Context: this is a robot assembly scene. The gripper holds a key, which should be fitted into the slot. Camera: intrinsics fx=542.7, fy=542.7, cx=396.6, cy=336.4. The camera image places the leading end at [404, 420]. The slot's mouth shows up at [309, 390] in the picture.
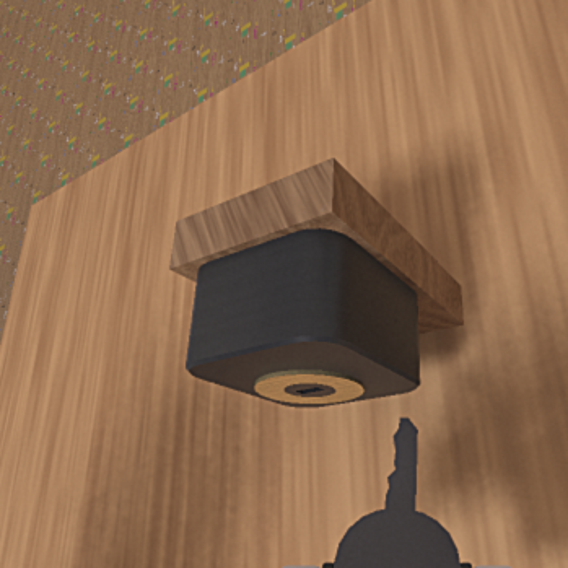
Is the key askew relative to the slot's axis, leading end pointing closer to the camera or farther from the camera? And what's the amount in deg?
farther, 19°
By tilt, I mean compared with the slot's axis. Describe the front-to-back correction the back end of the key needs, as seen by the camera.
Leaning away from the camera
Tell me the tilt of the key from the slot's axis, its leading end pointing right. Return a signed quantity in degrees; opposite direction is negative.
5
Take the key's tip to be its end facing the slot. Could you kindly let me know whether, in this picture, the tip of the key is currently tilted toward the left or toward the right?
The tip is tilted toward the right.
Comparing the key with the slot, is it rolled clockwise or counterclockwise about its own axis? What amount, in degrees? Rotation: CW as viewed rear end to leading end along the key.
Hard to tell from this view: somewhere between 41° clockwise and 13° clockwise. I'd look again from closer, or from another side.
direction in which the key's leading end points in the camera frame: [0.05, -0.76, 0.64]
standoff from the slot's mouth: 0.0083 m
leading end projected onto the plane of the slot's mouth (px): [403, 386]
